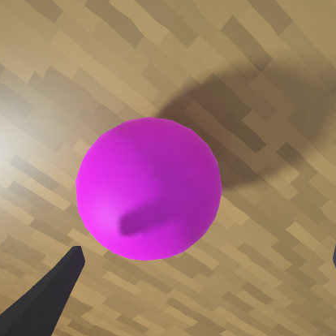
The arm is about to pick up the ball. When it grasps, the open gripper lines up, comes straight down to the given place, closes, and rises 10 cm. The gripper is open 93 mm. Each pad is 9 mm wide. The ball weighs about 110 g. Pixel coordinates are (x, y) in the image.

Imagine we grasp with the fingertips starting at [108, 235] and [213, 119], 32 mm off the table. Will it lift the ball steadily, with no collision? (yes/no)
yes
